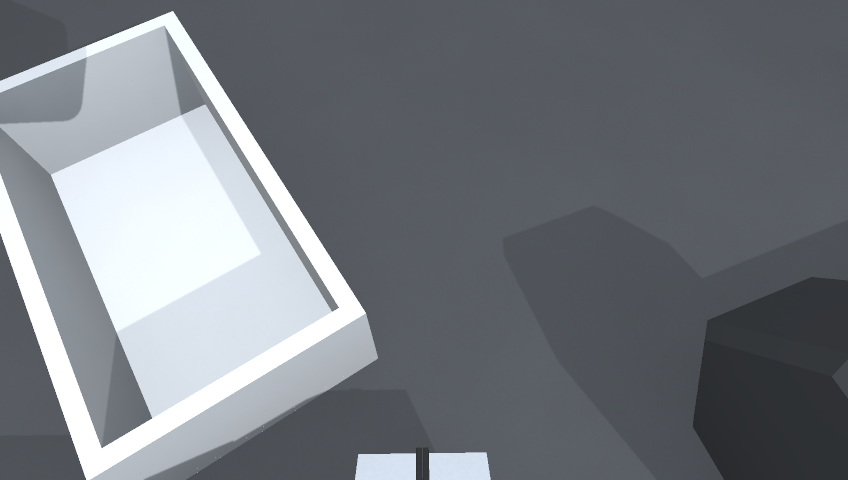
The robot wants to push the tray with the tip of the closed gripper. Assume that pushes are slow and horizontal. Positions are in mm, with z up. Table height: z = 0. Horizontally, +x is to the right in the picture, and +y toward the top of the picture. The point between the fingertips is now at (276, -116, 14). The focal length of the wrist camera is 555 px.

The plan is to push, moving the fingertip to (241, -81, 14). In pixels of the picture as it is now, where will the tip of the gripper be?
(276, 319)

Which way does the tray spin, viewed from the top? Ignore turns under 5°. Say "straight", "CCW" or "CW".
straight

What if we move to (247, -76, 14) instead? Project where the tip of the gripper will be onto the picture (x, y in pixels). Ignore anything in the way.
(305, 301)
